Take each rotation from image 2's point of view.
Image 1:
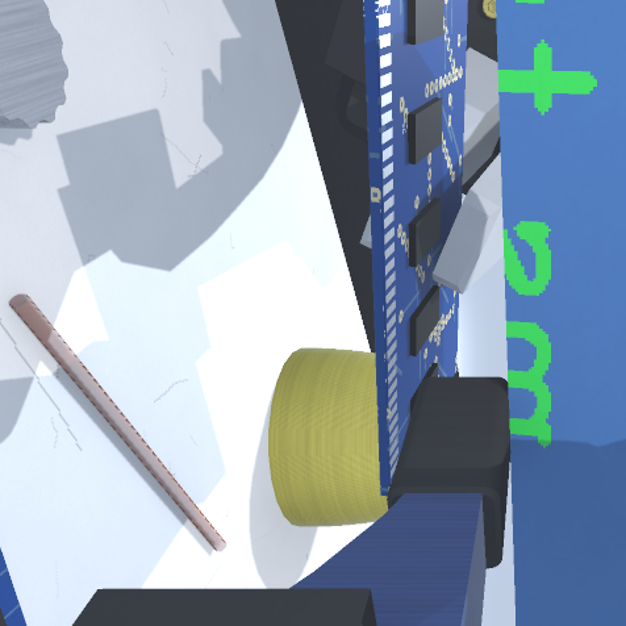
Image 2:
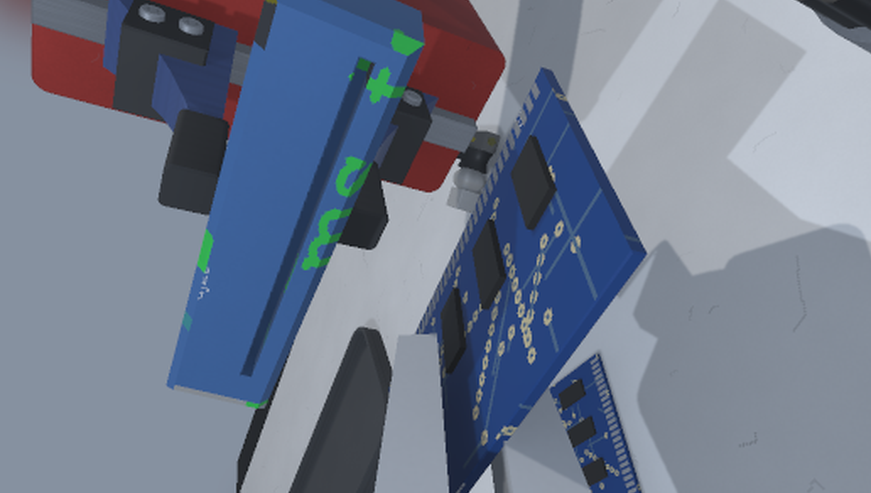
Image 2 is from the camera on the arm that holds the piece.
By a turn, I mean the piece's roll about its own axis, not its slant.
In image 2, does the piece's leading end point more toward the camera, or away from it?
away
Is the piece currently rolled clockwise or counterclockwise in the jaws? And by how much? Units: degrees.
20.6 degrees clockwise
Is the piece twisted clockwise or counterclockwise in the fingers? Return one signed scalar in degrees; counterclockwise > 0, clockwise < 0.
-20.6
